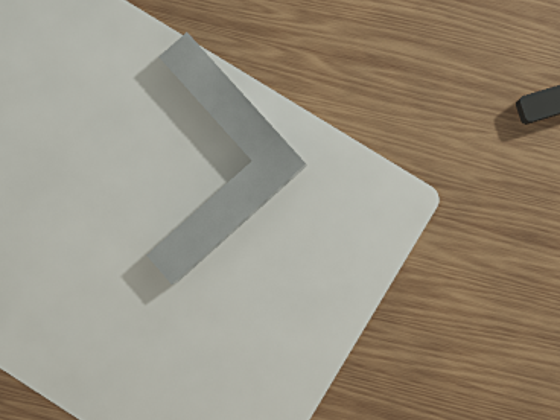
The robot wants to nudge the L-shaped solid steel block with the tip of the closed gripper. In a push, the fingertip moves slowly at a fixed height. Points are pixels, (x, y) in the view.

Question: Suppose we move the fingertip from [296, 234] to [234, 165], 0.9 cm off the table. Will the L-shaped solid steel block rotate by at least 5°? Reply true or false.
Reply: false
